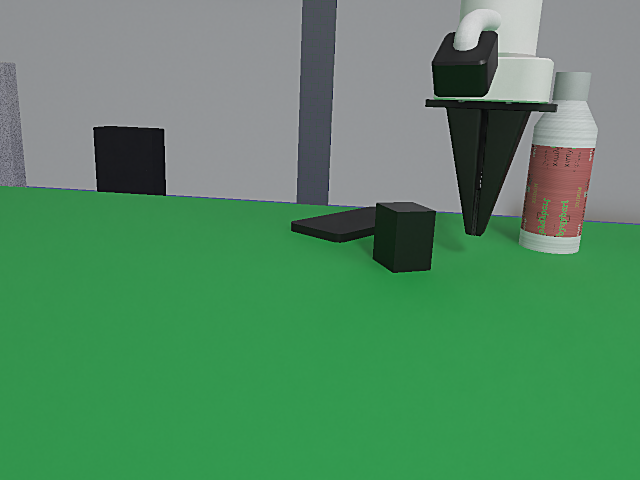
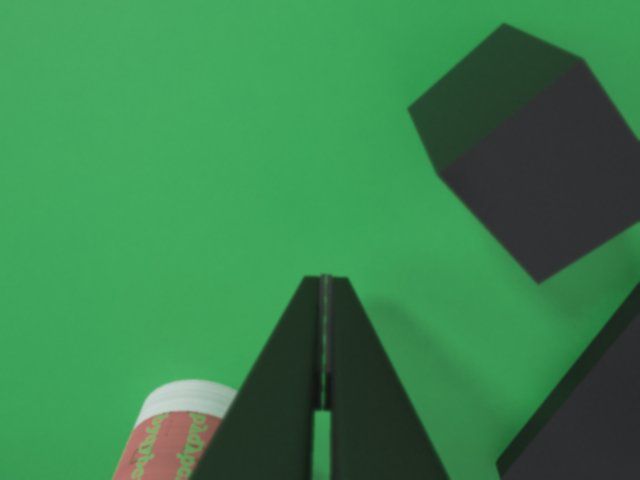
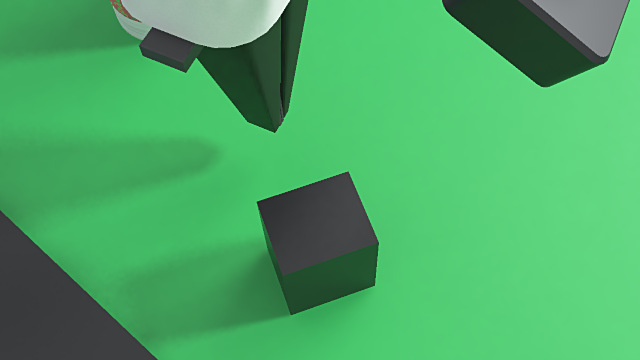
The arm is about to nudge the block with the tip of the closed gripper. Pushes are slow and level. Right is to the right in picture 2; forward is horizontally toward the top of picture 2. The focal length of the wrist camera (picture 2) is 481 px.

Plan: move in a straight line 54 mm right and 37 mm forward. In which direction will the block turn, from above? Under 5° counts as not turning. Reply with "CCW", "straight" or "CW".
CCW

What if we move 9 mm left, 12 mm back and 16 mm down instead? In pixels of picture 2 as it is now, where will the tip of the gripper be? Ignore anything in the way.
(299, 293)
